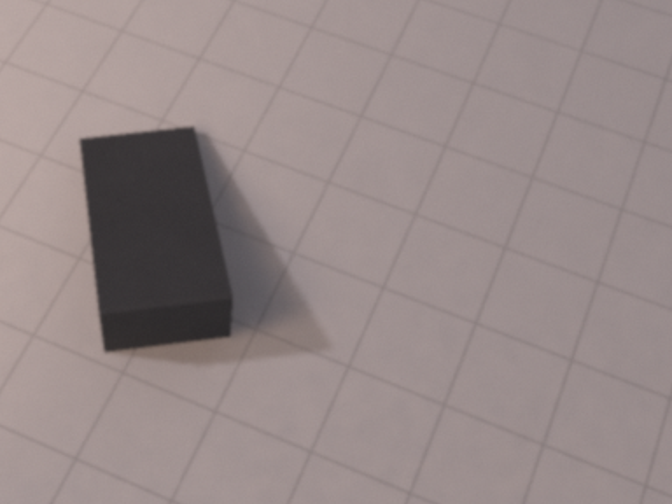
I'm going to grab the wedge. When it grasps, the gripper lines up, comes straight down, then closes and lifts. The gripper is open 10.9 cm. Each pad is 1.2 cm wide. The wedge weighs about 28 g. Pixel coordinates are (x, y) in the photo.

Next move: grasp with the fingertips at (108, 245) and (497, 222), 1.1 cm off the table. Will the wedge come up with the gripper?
No
